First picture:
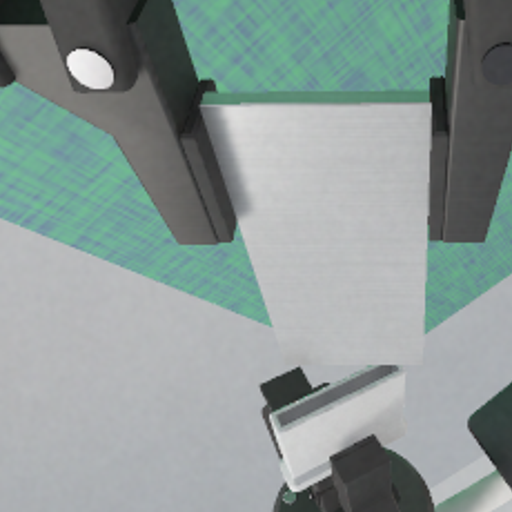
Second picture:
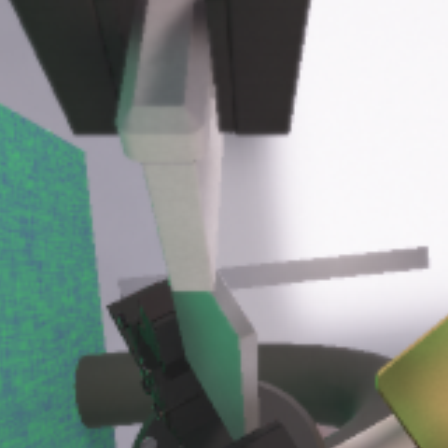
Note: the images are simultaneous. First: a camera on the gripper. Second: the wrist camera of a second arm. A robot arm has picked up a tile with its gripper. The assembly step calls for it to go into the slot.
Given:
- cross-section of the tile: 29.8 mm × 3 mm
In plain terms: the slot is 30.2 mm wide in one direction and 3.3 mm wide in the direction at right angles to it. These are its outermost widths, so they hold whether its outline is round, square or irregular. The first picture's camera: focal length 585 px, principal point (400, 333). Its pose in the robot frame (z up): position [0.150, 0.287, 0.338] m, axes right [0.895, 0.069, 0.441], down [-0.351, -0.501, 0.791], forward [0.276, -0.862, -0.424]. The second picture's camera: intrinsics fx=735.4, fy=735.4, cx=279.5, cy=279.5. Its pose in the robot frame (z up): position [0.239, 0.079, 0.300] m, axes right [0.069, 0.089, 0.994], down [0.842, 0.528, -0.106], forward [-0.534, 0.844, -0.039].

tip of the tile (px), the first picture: (354, 359)
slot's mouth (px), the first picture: (339, 392)
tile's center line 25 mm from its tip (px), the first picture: (343, 287)
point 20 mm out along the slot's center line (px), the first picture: (333, 343)
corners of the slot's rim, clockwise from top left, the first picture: (275, 415), (392, 359), (399, 369), (281, 427)
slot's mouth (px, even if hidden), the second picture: (200, 199)
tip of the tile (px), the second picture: (201, 261)
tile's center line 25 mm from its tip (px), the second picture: (211, 332)
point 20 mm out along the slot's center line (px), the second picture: (210, 272)
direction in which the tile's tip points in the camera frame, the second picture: [0.02, -0.50, -0.86]
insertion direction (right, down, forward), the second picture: [0.00, -0.54, -0.84]
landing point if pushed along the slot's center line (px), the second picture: (195, 224)
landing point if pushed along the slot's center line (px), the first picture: (356, 382)
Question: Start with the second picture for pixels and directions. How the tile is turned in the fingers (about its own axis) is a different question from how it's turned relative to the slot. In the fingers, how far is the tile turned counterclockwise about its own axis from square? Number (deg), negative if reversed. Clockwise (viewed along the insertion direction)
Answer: 0
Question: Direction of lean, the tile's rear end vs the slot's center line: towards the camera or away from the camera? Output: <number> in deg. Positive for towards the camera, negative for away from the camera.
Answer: -2
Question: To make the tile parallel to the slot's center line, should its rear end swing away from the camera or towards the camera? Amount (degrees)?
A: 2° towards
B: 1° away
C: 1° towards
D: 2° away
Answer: A
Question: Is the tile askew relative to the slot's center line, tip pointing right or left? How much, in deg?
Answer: 1° right
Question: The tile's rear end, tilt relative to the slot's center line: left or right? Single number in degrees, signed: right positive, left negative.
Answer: -1
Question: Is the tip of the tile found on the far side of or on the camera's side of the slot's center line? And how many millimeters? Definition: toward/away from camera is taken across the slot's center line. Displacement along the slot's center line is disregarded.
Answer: 4.4 mm to the camera's side
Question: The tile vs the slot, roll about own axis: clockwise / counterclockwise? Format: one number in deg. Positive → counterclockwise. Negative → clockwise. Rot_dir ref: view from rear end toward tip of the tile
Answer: -31
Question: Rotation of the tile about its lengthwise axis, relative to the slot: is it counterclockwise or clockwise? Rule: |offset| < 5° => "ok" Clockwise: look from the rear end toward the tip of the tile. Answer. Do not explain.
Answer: clockwise
